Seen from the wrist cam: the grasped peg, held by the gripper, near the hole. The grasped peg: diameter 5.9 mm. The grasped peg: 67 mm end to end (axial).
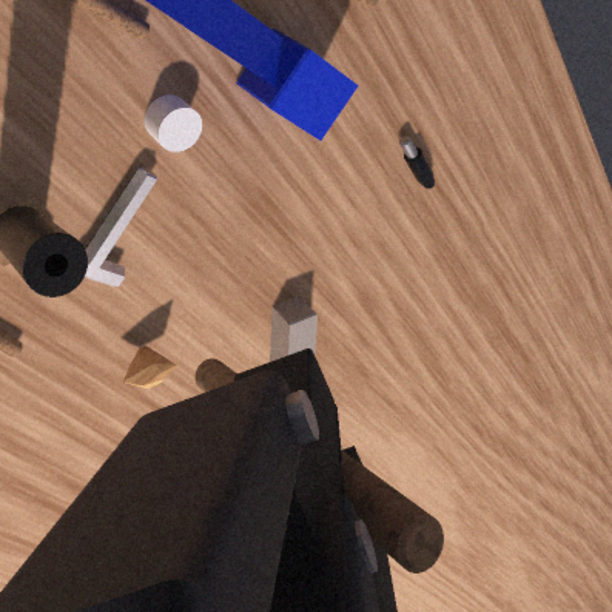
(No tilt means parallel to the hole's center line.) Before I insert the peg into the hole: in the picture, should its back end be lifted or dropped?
Dropped
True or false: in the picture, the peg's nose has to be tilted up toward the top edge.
True
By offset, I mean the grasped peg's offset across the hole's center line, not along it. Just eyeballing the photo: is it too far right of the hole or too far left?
It's too far right.
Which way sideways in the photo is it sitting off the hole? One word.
right
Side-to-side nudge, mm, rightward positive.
-11 mm
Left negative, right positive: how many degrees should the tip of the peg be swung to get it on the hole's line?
-2.2°
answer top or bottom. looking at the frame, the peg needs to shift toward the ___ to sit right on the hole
top
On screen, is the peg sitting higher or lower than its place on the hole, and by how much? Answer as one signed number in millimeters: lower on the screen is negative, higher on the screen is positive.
-5 mm
